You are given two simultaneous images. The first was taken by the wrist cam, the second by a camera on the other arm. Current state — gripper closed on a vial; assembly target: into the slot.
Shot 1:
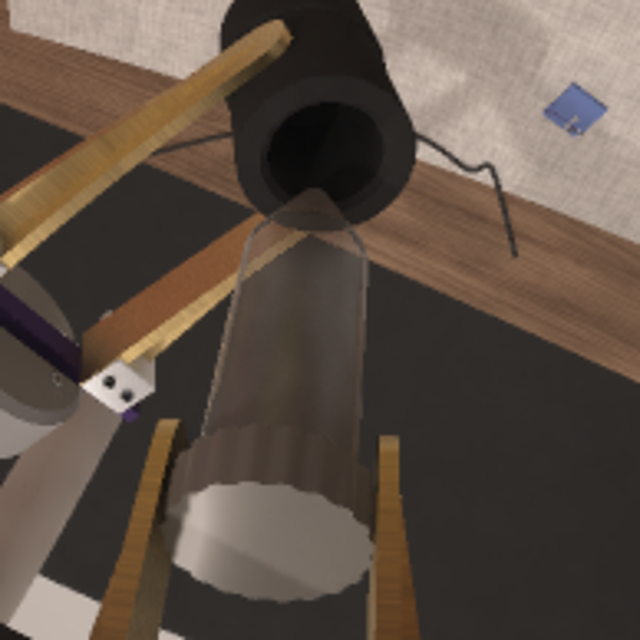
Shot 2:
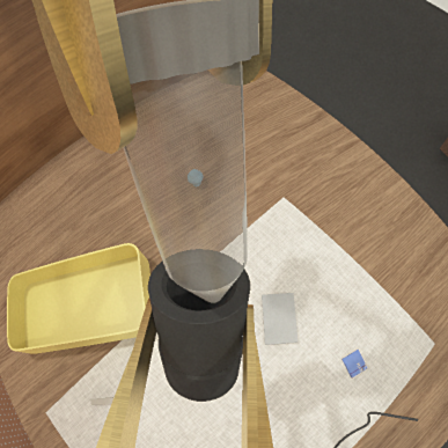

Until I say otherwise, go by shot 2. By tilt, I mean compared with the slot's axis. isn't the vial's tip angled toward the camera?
no
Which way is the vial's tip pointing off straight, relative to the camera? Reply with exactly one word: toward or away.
away
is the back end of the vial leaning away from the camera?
no
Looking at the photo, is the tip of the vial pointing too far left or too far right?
It's pointing too far right.
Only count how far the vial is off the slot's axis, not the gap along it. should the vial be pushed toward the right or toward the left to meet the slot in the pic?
toward the left
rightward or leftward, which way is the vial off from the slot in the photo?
rightward
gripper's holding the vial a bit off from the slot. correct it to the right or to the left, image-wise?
to the left
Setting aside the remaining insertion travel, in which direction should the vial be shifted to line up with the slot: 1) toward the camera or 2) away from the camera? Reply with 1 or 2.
2
